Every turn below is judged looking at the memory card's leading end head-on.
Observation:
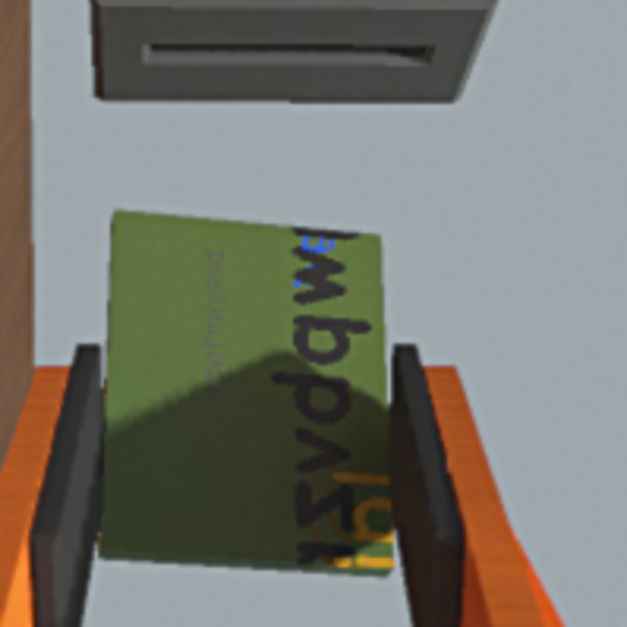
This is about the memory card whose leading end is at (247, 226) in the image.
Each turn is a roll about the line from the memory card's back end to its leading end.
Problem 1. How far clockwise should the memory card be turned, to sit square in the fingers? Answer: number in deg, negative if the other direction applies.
10
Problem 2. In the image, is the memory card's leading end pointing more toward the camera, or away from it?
Away
